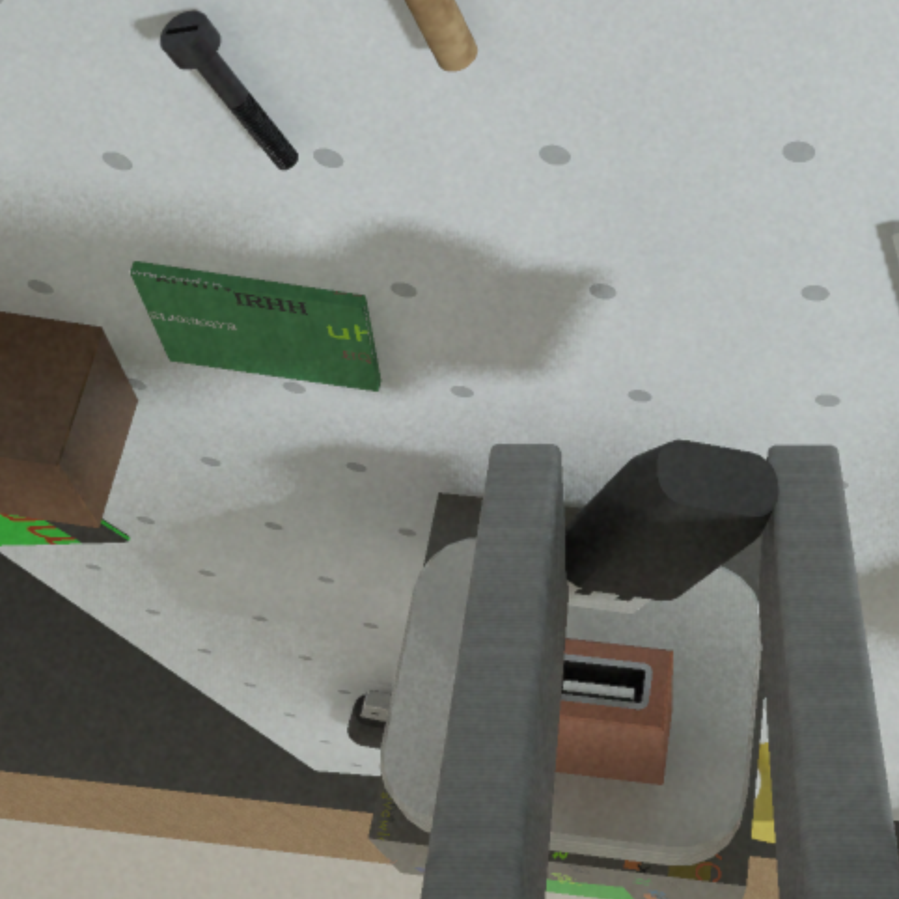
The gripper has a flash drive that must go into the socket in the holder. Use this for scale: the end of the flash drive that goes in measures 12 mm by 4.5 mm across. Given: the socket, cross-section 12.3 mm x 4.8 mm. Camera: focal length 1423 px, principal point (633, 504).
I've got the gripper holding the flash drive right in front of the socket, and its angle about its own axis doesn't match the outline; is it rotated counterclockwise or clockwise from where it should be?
It's rotated 7° counterclockwise from where it should be.
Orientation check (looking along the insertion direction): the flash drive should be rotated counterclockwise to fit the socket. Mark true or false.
False
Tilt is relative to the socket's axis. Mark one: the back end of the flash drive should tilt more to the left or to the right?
left
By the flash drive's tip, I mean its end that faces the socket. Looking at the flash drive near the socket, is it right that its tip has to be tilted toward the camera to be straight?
Yes
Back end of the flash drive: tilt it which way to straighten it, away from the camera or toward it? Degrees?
Away from the camera, 6°
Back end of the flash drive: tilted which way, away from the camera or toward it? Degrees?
Toward the camera, 6°
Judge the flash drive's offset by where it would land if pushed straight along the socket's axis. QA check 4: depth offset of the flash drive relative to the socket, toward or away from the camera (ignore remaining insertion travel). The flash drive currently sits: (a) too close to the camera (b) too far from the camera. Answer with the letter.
b
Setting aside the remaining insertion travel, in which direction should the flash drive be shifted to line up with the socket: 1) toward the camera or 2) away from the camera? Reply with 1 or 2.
1
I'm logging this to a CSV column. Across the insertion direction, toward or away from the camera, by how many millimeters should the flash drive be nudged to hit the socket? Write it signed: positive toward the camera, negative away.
5.6
